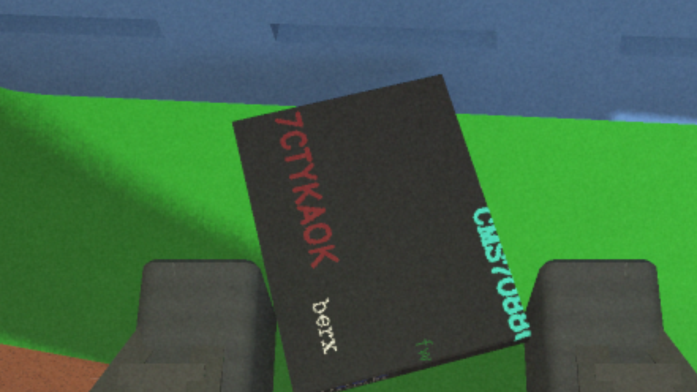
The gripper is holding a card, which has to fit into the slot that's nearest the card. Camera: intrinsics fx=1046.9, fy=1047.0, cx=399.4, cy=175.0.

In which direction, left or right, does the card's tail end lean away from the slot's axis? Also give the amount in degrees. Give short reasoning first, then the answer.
Leading end at (338, 101)
30 mm back along its center line: (409, 350)
If it were straight, that would be at (296, 359)
The difference has a component of 110.4 px right
At about 10.11 px/mm, that's 110.4 / 10.11 = 10.9 mm
Its tail end leans asin(10.9 / 30) = 21° that way, so its leading end points left
Answer: Right, 21°
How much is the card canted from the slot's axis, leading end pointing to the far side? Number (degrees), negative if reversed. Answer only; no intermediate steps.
3
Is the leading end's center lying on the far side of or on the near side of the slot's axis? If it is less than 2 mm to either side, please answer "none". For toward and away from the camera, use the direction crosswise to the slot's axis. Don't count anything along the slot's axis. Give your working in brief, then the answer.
Leading end at (338, 101), slot at (383, 36)
Gap along the axis ≈ 7.2 mm
Pushed straight in, it lands at (347, 48)
Its miss has a component of 17.1 px to the far side
Scale that way ≈ 4.98 px/mm
Offset = 17.1 / 4.98 = 3.4 mm
Answer: Far side
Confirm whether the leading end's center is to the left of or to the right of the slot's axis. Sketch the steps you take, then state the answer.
Leading end at (338, 101), slot at (383, 36)
Gap along the axis ≈ 7.2 mm
Pushed straight in, it lands at (347, 48)
Its miss has a component of 33.9 px left
Scale that way ≈ 8.81 px/mm
Offset = 33.9 / 8.81 = 3.8 mm
Answer: Left
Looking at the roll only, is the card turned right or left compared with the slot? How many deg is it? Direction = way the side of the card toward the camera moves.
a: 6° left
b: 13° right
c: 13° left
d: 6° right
d
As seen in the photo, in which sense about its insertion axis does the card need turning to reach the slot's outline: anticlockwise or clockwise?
anticlockwise
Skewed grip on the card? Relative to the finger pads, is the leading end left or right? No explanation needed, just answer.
Left
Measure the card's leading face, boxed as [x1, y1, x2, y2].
[231, 72, 441, 130]
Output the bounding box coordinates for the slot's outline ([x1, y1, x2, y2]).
[269, 23, 497, 50]
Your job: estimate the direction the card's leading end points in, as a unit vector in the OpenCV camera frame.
[-0.26, -0.85, 0.45]
